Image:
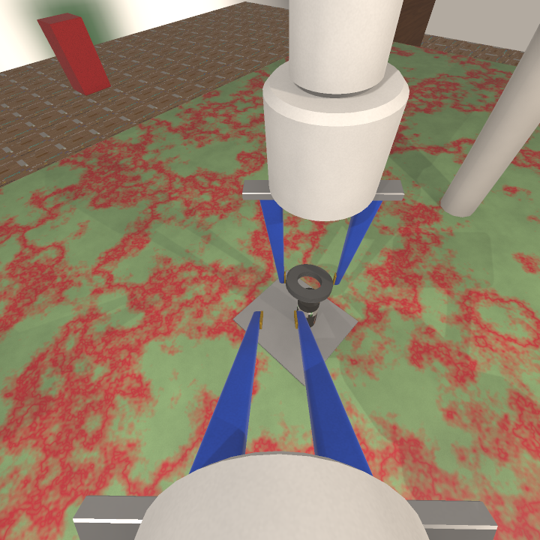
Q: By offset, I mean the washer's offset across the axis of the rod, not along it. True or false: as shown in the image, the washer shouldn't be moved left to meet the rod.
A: True
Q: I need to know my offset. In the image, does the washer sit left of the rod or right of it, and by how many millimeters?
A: Left of it, 3 mm
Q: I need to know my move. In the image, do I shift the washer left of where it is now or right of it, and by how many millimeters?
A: Right of it, 3 mm
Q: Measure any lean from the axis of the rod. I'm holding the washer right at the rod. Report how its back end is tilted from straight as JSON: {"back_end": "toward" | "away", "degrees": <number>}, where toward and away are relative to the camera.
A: {"back_end": "away", "degrees": 10}
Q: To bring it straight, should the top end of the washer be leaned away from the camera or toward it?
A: Lean it 10 degrees toward the camera.
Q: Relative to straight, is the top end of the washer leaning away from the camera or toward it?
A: It leans 10 degrees away from the camera.
